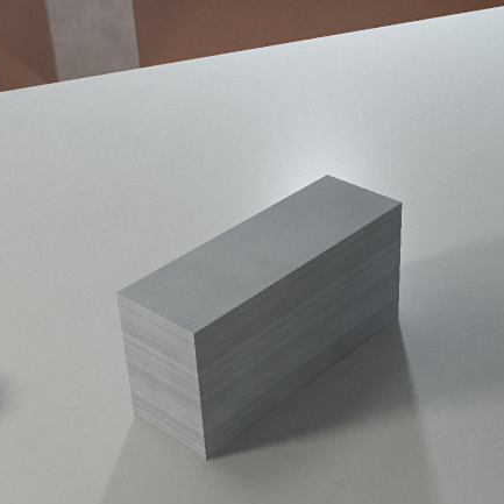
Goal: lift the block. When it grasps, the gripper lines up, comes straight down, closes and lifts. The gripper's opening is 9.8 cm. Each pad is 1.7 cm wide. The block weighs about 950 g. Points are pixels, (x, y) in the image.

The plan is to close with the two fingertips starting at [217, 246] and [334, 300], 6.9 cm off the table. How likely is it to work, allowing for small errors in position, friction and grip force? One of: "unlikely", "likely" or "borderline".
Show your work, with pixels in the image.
Way in: clear.
The fingers overlap it by 2.2 cm from their tips.
Width at the pads: 6.2 cm
Once gripped, the pads press on it head-on.
Weight: about 950 g
Center of mass: [271, 306], 0.4 cm horizontally from the middle of where it's gripped
The pads can hold that.
Answer: likely
